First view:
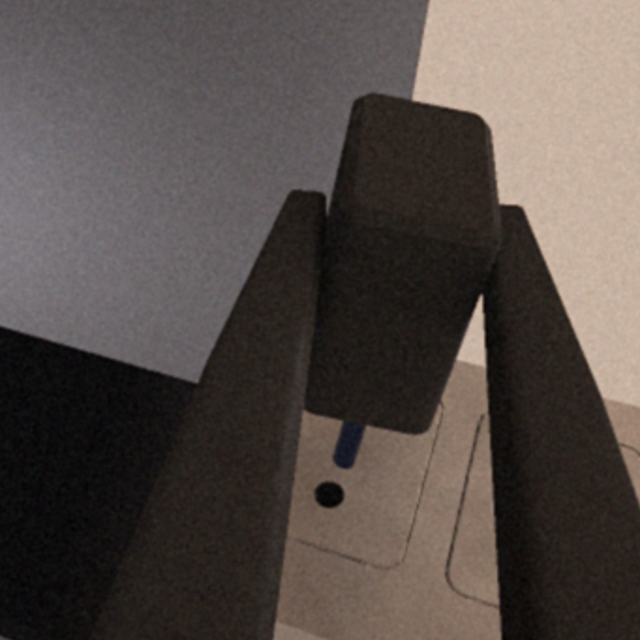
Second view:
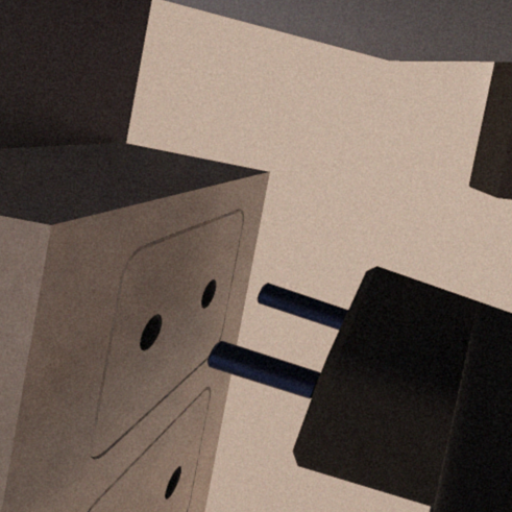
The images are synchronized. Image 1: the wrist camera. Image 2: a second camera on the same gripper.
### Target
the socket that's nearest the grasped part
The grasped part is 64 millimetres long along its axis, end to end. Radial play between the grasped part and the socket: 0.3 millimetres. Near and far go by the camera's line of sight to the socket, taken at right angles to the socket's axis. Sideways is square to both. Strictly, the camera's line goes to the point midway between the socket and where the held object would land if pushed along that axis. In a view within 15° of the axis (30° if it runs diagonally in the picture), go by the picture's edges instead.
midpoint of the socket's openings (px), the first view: [344, 453]
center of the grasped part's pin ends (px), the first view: [347, 417]
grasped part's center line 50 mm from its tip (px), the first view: [404, 222]
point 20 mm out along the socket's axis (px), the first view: [346, 385]
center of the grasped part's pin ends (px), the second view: [239, 319]
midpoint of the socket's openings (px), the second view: [183, 311]
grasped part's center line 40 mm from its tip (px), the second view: [442, 386]
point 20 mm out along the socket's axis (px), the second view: [292, 331]
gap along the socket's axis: 9.8 mm
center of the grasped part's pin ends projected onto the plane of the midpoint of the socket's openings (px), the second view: [185, 309]
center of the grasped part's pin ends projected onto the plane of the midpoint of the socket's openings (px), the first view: [346, 449]
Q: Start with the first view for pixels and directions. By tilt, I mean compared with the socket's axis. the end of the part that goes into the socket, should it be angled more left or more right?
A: right
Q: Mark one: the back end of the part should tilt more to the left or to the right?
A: left
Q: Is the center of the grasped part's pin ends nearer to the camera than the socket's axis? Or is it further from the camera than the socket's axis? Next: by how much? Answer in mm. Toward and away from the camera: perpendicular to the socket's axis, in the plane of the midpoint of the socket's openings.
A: further, 0.9 mm
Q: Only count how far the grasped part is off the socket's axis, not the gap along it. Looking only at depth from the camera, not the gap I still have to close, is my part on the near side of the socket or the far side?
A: It's on the far side.
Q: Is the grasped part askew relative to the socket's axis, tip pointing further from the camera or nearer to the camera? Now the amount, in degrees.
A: 0°
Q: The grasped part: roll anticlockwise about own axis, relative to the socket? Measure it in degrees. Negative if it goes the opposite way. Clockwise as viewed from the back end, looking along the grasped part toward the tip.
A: 13
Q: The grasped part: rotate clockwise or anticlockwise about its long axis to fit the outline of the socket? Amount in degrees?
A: clockwise, 13°
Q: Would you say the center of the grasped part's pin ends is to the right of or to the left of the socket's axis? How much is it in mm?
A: right, 0.4 mm
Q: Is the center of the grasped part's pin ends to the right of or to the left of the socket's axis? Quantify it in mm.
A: right, 0.4 mm
